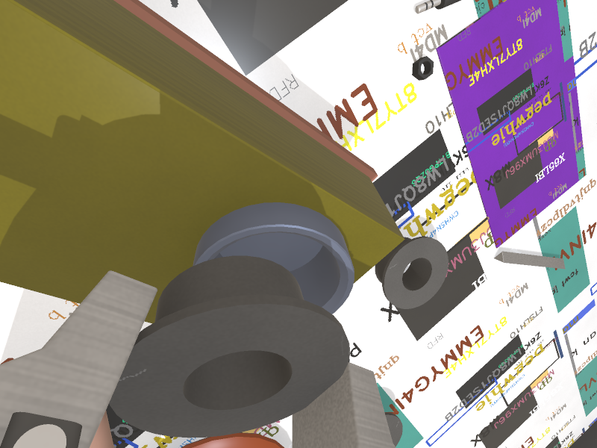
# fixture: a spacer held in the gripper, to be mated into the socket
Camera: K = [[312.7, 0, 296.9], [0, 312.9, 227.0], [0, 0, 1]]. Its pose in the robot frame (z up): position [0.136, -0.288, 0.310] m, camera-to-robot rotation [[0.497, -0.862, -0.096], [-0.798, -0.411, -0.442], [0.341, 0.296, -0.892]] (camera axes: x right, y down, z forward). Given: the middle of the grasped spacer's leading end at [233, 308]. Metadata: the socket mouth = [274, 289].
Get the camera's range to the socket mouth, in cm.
9.5 cm
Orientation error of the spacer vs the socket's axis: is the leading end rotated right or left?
Left
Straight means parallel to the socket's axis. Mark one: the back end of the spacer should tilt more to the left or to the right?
left
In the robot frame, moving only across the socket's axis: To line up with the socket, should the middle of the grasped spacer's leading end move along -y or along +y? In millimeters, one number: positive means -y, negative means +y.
13.2
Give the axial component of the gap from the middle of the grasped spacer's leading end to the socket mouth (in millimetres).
11.7
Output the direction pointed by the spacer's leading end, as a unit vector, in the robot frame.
[0.32, 0.08, -0.95]
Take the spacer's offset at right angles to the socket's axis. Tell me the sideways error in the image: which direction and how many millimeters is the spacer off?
Left, 11.1 mm
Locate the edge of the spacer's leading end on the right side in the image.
[300, 299]
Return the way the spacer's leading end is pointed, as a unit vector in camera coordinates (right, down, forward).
[-0.23, -0.59, 0.78]
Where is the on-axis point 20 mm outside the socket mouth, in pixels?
[278, 352]
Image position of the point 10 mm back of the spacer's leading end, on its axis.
[236, 344]
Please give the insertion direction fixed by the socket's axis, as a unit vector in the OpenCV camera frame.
[-0.11, -0.62, 0.77]
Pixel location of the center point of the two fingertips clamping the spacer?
[238, 353]
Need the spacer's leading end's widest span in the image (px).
145
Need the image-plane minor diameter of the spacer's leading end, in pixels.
93
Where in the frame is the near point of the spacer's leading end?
[229, 256]
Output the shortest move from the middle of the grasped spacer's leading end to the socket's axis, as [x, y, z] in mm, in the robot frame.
[0.0, -13.2, 0.0]
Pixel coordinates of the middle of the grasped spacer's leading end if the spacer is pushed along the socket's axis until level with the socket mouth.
[235, 274]
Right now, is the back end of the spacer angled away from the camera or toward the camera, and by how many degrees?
Toward the camera, 2 degrees
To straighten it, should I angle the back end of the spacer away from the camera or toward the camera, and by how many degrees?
Away from the camera, 2 degrees
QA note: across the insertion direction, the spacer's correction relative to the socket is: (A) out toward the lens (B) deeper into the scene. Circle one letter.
B
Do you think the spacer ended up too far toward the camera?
Yes
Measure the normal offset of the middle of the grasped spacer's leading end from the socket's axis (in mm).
13.2
